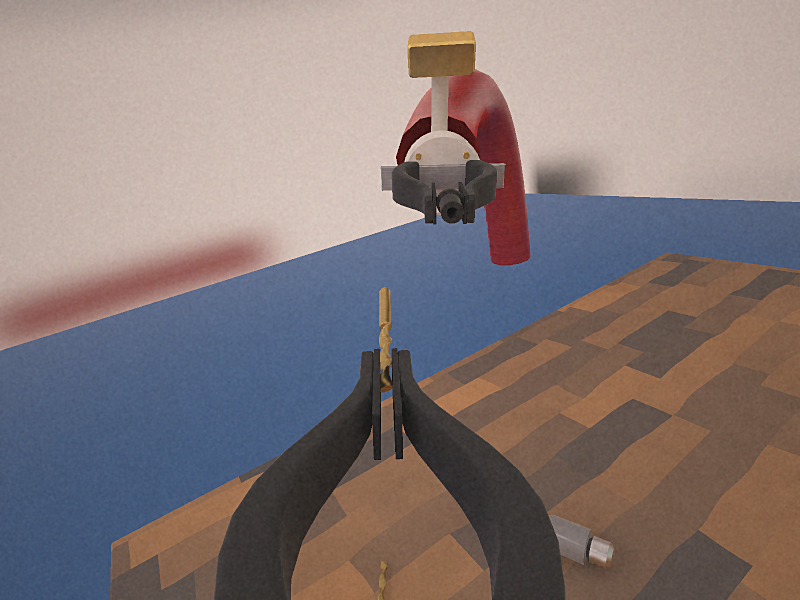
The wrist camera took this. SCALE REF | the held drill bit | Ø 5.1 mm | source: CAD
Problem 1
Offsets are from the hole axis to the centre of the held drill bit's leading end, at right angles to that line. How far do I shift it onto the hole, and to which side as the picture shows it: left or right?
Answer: 31 mm to the right
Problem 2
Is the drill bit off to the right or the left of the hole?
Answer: It's off to the left.
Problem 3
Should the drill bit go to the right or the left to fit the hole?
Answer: It should go to the right.
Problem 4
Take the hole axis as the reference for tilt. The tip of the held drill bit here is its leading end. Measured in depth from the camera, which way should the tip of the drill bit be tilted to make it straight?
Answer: Away from the camera
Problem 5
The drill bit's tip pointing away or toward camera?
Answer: toward
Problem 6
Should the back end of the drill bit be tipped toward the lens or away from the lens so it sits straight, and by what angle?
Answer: Toward the lens, 4°
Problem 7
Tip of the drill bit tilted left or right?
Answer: Left
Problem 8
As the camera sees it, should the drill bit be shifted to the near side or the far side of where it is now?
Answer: the near side
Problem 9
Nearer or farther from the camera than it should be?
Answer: farther
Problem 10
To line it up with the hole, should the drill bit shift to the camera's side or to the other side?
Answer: the camera's side
